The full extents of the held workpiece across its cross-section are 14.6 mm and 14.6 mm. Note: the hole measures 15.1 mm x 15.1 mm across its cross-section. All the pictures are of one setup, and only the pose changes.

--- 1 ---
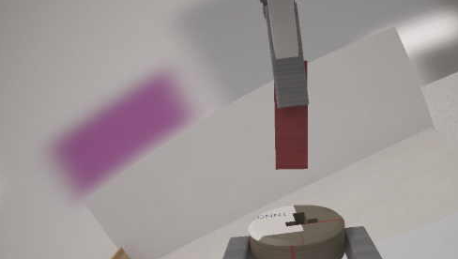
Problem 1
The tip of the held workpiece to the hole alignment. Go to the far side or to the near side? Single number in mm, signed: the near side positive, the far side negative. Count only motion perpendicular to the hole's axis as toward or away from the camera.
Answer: 10.4
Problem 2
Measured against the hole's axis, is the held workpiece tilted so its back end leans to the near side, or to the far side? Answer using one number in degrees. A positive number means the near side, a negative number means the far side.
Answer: -2.9
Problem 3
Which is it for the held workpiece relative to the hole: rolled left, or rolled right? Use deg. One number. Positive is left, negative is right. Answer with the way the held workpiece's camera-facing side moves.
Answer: 6.2
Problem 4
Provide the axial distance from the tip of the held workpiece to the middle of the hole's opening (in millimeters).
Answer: 22.4 mm

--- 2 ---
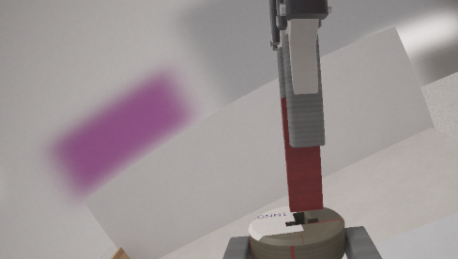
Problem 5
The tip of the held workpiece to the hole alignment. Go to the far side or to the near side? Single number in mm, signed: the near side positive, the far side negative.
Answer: 0.5
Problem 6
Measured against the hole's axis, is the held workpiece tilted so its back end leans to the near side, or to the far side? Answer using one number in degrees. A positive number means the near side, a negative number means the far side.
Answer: -1.4
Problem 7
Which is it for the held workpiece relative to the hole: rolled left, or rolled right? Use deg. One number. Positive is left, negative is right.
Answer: 1.6
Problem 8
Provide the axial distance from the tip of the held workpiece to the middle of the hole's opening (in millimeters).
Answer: 5.8 mm

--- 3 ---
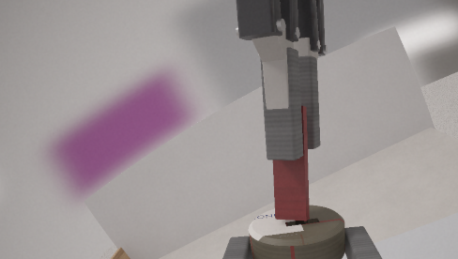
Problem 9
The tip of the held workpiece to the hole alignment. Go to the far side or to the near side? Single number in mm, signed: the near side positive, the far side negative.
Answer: -1.0
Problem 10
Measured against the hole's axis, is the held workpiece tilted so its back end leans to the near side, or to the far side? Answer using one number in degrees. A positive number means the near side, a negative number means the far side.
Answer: -9.4
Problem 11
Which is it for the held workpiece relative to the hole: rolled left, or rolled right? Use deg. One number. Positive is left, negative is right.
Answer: 27.6
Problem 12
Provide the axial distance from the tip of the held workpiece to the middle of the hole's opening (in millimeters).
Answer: 1.4 mm

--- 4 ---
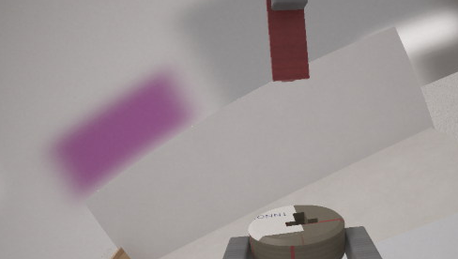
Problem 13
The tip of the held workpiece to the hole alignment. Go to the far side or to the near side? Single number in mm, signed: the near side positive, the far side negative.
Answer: 0.0
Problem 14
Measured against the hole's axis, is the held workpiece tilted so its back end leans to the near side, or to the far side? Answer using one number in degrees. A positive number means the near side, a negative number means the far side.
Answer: 0.0
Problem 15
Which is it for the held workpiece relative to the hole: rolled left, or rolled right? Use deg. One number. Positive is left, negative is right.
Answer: 0.0
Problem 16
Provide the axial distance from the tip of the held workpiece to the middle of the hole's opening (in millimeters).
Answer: 62.1 mm

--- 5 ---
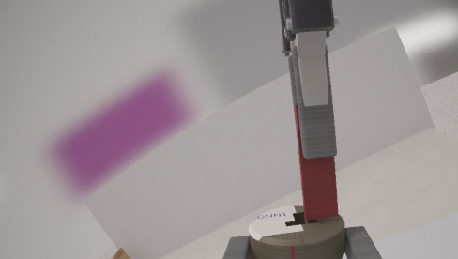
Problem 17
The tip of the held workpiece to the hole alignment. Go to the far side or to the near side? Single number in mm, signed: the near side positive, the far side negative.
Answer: -1.1
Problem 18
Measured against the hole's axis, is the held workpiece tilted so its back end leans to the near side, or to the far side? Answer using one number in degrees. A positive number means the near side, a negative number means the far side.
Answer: -7.5
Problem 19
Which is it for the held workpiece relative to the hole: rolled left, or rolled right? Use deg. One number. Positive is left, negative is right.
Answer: 0.1
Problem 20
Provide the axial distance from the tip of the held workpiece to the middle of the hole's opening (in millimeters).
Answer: 1.8 mm

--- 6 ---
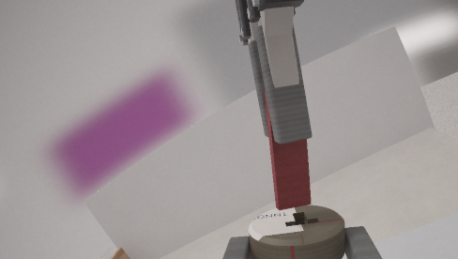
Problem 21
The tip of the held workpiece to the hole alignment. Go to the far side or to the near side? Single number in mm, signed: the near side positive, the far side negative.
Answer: -3.5
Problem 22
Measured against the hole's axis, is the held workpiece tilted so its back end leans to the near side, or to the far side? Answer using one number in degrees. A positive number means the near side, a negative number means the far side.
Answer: 0.0
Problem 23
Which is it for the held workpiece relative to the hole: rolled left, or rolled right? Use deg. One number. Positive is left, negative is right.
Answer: -12.1
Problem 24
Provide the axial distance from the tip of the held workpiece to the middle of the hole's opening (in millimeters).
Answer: 9.3 mm

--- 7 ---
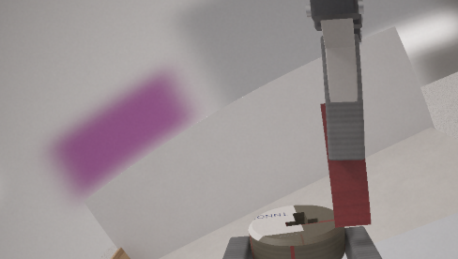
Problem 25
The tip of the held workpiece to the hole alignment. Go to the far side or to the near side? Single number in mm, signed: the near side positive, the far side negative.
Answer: -12.9
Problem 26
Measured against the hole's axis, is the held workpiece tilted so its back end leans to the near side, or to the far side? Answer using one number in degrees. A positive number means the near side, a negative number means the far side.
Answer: -7.8
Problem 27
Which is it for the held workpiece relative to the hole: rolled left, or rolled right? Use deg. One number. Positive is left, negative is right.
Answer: 19.4
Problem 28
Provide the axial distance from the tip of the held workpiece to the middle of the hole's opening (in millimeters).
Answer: 2.7 mm

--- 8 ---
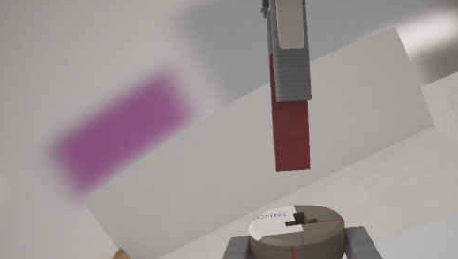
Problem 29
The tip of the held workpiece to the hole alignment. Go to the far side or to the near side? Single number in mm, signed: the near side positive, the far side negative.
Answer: 0.9
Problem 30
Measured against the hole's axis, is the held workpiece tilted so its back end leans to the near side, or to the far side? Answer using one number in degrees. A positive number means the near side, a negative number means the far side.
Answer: -3.0
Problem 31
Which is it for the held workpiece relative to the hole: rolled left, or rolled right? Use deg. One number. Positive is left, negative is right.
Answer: 0.0
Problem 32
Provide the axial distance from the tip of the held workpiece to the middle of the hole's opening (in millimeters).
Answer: 24.1 mm
